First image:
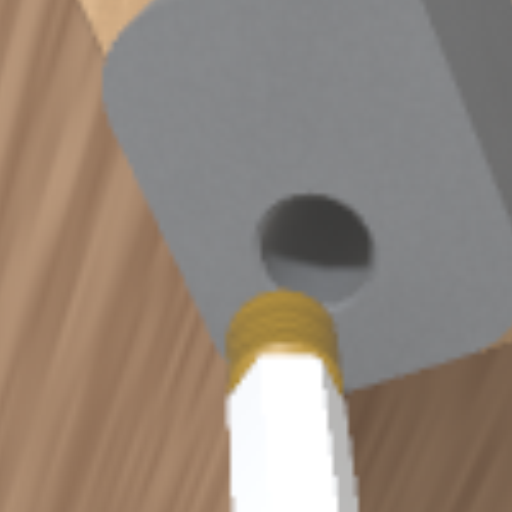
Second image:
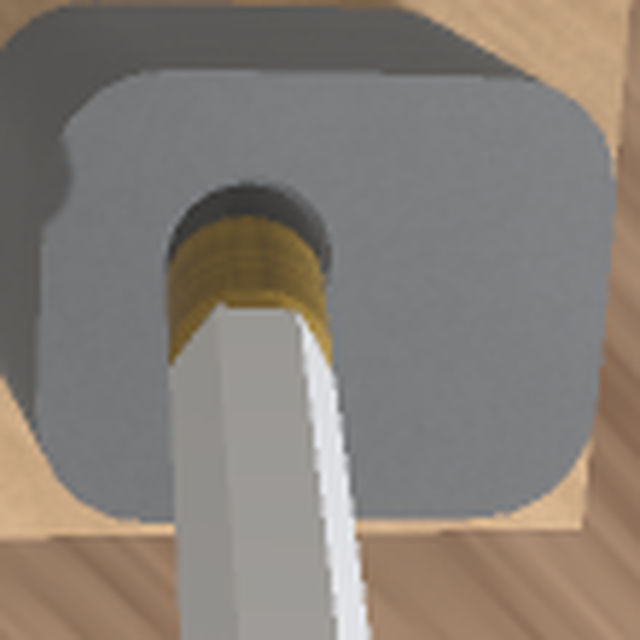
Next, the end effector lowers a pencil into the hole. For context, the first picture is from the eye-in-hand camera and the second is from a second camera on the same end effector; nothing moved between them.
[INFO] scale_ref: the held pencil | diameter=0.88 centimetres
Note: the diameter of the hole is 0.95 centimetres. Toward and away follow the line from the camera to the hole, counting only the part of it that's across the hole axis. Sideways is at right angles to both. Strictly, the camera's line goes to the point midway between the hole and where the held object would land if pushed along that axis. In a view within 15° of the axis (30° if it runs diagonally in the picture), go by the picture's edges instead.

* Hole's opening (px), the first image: [314, 254]
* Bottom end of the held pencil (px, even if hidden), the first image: [281, 334]
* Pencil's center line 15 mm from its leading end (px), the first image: [289, 429]
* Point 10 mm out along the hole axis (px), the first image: [284, 303]
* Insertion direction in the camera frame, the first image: [0.26, -0.51, 0.82]
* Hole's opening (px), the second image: [245, 263]
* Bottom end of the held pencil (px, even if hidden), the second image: [243, 278]
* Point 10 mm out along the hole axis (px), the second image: [284, 304]
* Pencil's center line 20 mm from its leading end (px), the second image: [259, 461]
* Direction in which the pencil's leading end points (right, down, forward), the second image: [-0.02, -0.57, 0.82]
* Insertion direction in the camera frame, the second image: [-0.20, -0.35, 0.91]
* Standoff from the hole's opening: 10 mm
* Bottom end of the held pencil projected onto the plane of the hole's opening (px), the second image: [207, 238]
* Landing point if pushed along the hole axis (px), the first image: [310, 286]

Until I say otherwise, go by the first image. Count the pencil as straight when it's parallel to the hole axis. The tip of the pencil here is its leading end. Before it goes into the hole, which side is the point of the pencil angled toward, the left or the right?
It's angled toward the left.

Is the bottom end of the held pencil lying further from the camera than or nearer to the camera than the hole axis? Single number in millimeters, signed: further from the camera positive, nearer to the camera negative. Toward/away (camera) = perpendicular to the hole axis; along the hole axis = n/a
3

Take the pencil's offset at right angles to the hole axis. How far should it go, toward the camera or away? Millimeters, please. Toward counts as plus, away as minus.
+3 mm
